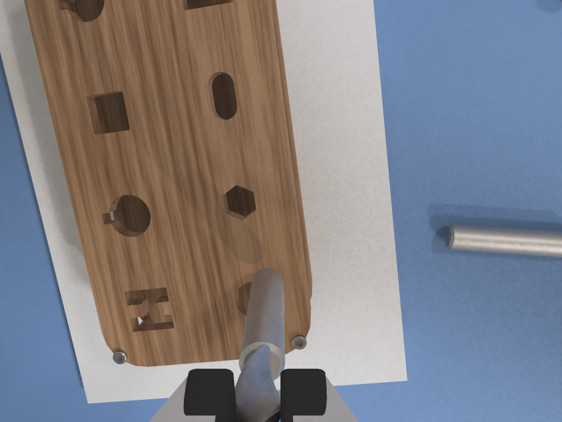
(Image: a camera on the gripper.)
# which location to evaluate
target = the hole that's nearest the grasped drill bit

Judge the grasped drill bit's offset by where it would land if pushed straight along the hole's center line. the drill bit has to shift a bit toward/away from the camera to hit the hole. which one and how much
away, 12 mm

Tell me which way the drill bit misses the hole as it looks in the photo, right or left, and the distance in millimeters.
Right, 2 millimeters

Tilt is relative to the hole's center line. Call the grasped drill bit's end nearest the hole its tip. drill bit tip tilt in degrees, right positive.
-5

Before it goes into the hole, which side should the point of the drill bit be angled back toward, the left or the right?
It should be angled back toward the right.

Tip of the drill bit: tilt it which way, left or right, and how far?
5° to the right
